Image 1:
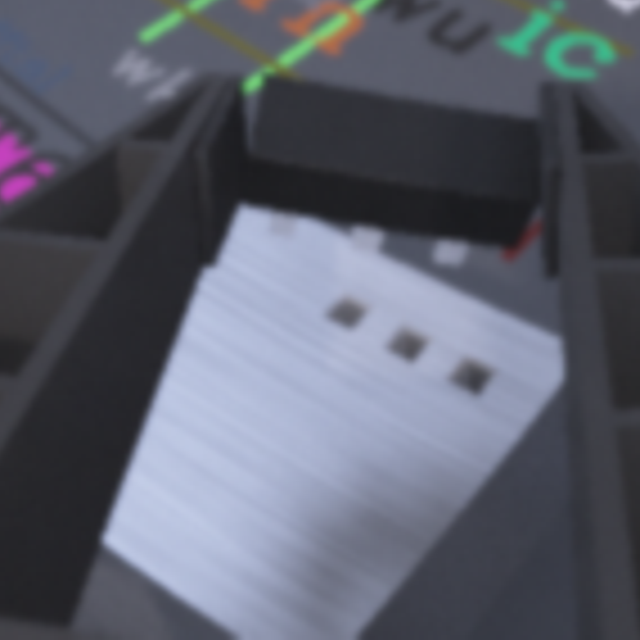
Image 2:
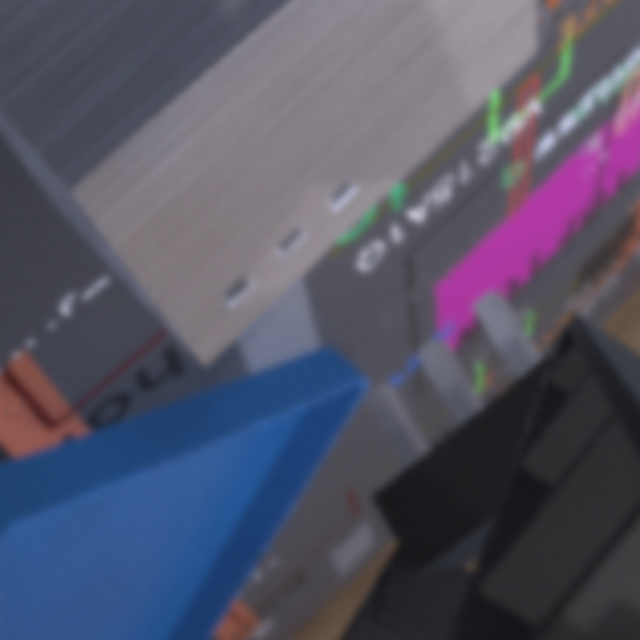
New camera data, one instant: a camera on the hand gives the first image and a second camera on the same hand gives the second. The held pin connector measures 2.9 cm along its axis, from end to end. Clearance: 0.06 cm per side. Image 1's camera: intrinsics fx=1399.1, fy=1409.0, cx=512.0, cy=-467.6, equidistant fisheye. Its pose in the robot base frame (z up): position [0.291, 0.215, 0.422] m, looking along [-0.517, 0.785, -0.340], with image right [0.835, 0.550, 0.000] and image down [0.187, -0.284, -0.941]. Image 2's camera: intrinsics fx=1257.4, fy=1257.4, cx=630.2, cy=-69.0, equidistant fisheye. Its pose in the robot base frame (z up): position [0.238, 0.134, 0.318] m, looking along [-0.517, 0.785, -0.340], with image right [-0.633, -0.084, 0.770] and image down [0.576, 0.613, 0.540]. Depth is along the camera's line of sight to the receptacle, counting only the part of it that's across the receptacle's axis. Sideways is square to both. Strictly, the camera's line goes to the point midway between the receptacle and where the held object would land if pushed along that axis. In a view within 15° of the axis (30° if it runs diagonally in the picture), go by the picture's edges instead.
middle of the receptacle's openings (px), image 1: (408, 343)
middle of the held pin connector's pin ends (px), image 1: (365, 240)
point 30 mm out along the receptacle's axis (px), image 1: (398, 221)
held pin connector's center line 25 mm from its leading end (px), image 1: (394, 153)
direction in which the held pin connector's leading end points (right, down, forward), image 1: [-0.23, 0.82, 0.53]
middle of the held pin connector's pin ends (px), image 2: (431, 347)
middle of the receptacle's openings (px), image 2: (292, 241)
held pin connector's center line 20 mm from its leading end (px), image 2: (497, 456)
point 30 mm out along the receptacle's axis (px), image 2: (424, 362)
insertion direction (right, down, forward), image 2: [-0.77, -0.54, 0.34]
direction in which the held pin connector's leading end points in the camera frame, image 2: [-0.54, -0.66, 0.53]
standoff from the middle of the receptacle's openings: 30.8 mm
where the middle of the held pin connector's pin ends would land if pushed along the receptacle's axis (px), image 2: (292, 220)
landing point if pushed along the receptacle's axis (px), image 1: (378, 364)
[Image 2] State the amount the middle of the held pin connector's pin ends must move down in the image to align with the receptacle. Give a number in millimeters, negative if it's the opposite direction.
+2.4
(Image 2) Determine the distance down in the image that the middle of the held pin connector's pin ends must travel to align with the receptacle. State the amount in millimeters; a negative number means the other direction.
+2.4
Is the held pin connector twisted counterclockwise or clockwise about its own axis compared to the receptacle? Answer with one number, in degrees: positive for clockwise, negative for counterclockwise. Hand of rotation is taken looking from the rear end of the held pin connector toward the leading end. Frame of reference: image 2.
-31.7
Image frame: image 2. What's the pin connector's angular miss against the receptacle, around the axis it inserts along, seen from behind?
31.7 degrees counterclockwise
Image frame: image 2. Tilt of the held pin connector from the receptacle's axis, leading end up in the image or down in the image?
up
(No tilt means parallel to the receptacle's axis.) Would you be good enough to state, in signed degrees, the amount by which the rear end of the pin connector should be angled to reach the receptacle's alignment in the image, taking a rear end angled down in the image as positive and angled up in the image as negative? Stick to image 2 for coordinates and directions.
-17.1°
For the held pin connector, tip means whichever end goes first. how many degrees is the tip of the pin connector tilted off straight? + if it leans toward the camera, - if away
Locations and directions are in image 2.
-7.0°
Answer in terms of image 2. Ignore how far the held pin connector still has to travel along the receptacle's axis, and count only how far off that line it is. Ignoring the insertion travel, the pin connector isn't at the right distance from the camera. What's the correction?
Move it farther from the camera.
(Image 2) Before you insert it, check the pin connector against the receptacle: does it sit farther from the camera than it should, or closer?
Closer
